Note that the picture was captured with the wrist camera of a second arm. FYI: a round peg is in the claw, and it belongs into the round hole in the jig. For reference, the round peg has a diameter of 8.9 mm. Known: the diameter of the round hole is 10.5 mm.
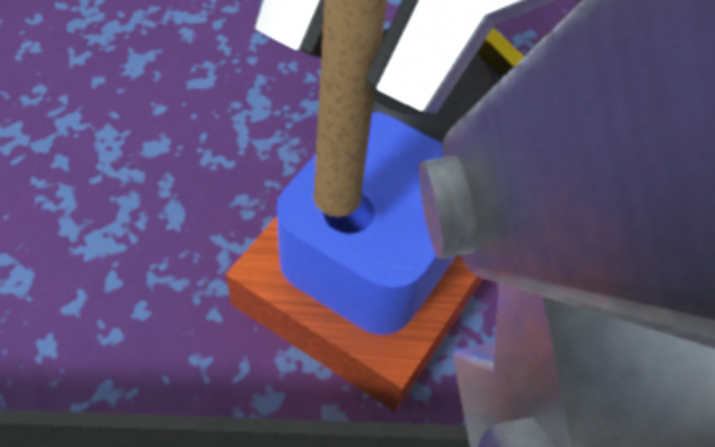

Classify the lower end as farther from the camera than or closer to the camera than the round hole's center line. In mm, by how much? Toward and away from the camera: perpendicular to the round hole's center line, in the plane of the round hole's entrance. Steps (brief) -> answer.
Lower end at (336,199), round hole at (348,211)
Gap along the axis ≈ 11.0 mm
Pushed straight in, it lands at (335,230)
Its miss has a component of 20.0 px closer to the camera
Scale that way ≈ 4.2 px/mm
Offset = 20.0 / 4.2 = 4.8 mm
=> 4.8 mm closer
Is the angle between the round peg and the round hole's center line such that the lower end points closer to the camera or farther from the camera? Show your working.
If it were straight, the round peg would be seen about 34° from end-on
It's seen about 40° from end-on
Its back end leans 40 - 34 = 6° farther from the camera, so its lower end points closer to the camera
=> closer
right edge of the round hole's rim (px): (374,213)
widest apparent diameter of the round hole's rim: 52 px
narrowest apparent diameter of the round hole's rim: 43 px
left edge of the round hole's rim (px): (322,209)
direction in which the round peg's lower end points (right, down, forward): [-0.04, 0.63, 0.78]
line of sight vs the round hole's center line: 33°
